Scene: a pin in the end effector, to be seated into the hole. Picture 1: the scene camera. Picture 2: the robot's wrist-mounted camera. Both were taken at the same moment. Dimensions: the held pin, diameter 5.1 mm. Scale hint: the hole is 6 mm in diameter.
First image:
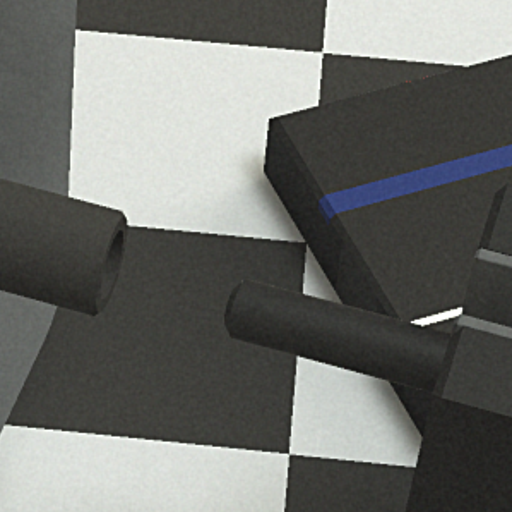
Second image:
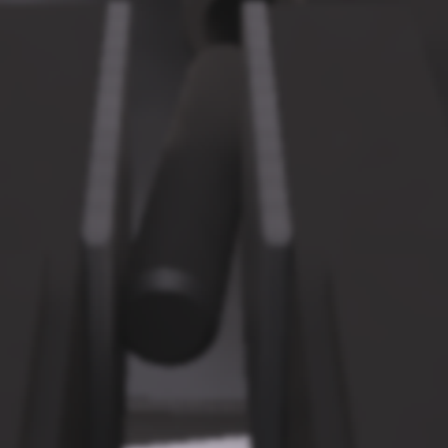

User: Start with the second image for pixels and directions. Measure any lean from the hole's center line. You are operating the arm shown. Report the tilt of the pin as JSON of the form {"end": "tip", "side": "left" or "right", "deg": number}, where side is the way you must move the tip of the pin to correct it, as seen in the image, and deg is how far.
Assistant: {"end": "tip", "side": "left", "deg": 3}
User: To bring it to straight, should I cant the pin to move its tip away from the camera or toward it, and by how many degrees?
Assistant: Tip toward the camera, 4°
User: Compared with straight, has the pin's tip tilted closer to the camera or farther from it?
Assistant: Farther from the camera.
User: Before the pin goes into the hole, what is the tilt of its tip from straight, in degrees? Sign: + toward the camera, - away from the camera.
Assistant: -4°
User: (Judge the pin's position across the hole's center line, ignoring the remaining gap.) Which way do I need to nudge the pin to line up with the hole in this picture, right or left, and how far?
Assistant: Right, 1.1 mm
